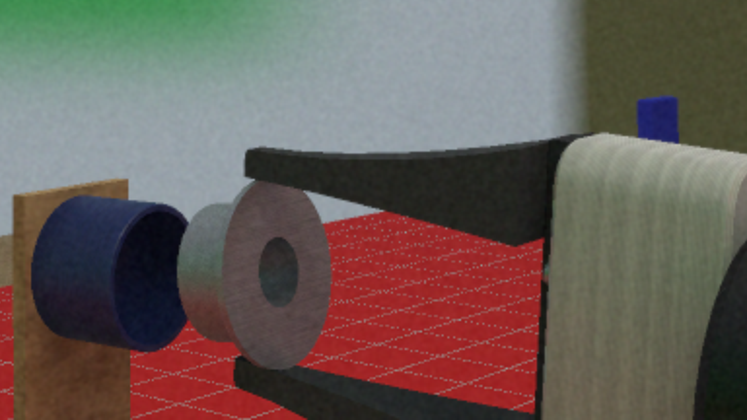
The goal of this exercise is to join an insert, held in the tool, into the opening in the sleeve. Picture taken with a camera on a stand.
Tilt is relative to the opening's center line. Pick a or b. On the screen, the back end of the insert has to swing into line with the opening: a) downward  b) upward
a
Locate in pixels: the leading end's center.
[219, 272]
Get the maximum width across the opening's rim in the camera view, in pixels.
135
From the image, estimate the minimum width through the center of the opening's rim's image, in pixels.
81
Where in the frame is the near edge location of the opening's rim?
[114, 271]
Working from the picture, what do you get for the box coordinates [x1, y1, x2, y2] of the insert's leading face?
[177, 203, 259, 341]
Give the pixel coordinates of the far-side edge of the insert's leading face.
[259, 277]
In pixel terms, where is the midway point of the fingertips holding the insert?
[244, 265]
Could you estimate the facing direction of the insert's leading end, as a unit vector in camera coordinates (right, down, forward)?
[-0.76, 0.15, 0.63]
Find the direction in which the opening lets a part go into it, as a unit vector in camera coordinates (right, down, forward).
[-0.77, 0.04, 0.64]
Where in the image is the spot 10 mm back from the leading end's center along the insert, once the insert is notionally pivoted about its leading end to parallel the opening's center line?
[252, 276]
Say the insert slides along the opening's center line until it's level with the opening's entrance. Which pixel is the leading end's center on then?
[156, 263]
